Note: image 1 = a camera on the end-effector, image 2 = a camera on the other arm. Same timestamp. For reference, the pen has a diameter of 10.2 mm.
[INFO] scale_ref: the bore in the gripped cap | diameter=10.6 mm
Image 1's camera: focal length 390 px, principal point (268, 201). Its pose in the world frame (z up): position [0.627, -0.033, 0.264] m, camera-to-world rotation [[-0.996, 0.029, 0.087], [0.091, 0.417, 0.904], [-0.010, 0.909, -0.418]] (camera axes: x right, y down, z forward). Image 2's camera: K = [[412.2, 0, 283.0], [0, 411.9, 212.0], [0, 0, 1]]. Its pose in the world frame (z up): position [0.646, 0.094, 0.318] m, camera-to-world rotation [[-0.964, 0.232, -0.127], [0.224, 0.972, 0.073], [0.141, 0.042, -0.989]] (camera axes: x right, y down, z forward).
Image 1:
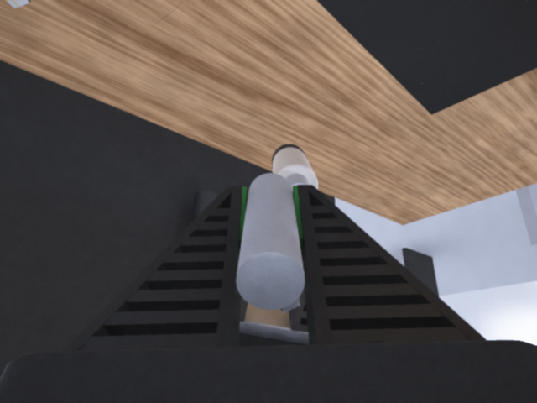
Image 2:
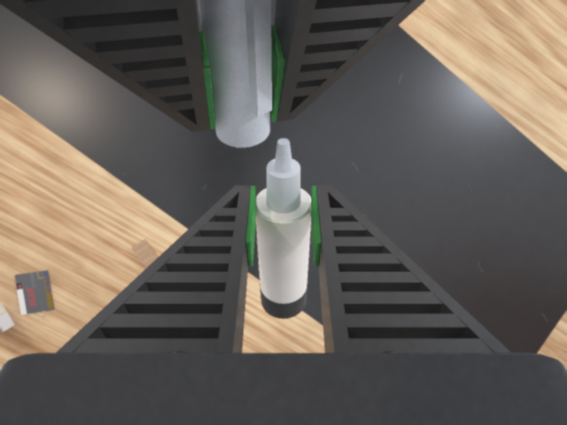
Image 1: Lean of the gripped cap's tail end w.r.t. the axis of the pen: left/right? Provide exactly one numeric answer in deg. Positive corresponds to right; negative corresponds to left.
-1

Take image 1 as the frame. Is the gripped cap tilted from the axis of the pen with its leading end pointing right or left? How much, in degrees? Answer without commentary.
right, 1°
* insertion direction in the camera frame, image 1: [0.00, -0.29, 0.96]
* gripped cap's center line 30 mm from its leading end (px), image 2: (234, 12)

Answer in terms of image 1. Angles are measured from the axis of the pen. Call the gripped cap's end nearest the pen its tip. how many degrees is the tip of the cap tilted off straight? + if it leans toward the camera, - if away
+5°
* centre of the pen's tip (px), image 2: (283, 141)
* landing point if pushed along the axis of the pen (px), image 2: (243, 137)
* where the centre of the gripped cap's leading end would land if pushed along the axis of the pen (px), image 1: (270, 191)
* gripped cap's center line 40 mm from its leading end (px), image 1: (270, 257)
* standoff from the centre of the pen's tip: 2.2 mm
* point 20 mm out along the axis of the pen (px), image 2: (283, 67)
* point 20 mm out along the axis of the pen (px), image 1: (306, 223)

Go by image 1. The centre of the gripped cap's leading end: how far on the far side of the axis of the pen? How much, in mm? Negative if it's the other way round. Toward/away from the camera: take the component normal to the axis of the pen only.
-5.4

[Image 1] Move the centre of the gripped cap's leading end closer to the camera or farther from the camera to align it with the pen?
farther
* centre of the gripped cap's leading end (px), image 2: (243, 130)
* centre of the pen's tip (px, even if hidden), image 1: (300, 202)
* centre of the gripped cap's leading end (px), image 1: (270, 193)
